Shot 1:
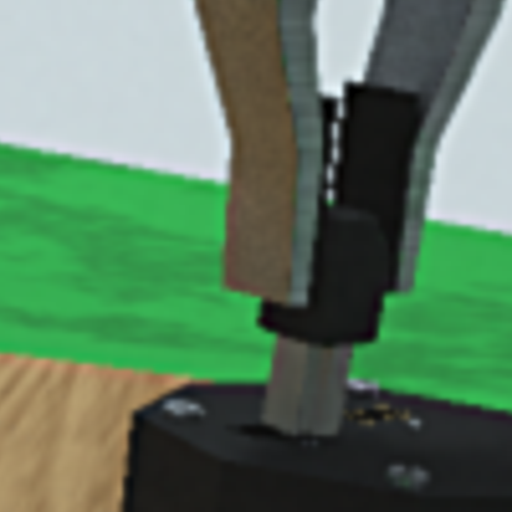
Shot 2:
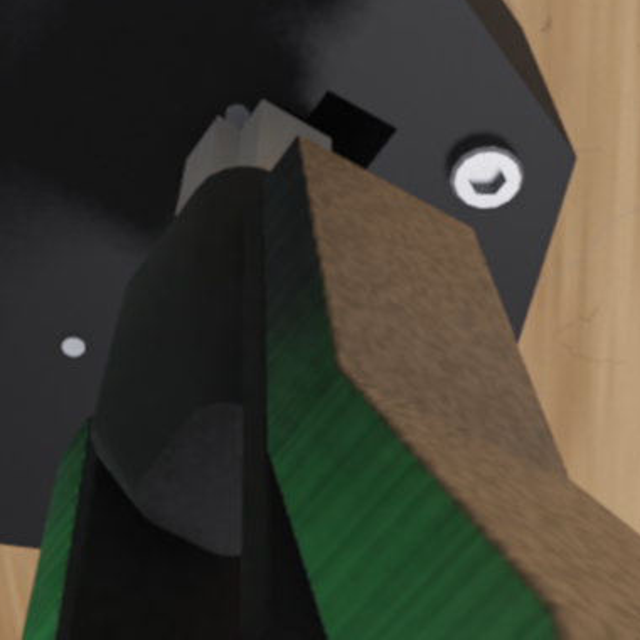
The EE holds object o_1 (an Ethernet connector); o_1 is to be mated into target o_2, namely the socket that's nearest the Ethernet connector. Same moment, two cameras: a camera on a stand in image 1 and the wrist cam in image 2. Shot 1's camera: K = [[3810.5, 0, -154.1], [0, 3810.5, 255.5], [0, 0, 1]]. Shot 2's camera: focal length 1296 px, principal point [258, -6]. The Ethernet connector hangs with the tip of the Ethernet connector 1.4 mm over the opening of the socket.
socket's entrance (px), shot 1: [265, 430]
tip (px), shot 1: [300, 426]
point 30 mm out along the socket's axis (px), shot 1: [287, 243]
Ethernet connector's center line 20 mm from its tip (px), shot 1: [322, 303]
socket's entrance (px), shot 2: [323, 161]
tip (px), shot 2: [259, 168]
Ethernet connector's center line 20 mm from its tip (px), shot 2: [244, 322]
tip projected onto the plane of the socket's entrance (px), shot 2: [259, 159]
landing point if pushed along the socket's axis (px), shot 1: [299, 435]

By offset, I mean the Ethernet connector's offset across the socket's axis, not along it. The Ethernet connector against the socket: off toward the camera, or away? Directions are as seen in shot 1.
toward the camera

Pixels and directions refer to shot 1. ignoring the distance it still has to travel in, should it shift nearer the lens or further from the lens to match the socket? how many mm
further from the lens, 0.7 mm

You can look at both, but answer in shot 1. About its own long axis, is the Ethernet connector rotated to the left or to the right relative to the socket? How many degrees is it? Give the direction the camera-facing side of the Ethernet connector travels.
0°

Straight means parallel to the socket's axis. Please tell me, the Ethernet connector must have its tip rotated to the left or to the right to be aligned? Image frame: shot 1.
To the right.

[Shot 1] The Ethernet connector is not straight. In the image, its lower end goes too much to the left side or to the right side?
left
